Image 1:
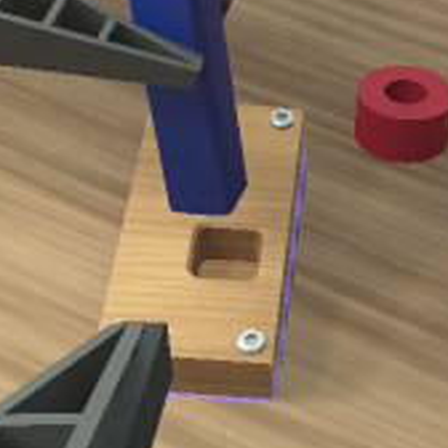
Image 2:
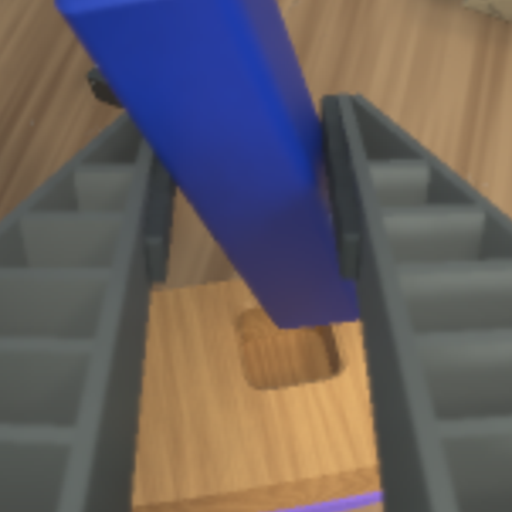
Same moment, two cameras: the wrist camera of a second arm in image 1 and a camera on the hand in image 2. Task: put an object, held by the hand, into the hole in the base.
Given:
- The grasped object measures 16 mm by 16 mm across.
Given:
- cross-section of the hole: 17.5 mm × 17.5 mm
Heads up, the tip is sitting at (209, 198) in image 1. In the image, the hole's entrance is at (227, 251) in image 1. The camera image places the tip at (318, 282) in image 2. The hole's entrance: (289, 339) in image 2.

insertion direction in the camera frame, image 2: [0.01, 0.68, 0.74]
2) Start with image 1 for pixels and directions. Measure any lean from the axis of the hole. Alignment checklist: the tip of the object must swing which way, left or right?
left
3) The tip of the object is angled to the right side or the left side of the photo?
It is angled to the right side.
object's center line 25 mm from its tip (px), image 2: (287, 221)
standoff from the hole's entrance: 24.2 mm
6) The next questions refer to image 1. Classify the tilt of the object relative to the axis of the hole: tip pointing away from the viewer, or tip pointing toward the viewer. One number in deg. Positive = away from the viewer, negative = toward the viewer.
-16
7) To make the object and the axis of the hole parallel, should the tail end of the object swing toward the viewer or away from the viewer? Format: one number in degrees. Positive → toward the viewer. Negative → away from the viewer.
+16
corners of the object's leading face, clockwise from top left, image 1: (191, 181), (246, 185), (228, 216), (171, 212)
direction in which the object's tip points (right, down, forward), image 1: [0.05, 0.78, 0.62]
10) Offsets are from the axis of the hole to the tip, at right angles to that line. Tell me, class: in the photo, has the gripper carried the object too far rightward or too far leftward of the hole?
It has carried it too far leftward.
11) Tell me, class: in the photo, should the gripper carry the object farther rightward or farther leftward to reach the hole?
It should carry it farther rightward.
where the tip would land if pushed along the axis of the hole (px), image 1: (214, 261)
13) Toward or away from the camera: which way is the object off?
Toward the camera
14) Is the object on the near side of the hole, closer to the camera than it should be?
Yes
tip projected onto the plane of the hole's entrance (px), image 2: (311, 348)
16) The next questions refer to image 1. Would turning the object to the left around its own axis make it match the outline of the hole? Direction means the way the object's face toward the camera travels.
no
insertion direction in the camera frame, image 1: [-0.07, 0.59, 0.80]
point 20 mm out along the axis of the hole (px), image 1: (224, 199)
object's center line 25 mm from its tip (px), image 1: (193, 107)
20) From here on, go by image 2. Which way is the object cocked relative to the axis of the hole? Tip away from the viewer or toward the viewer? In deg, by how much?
12° away
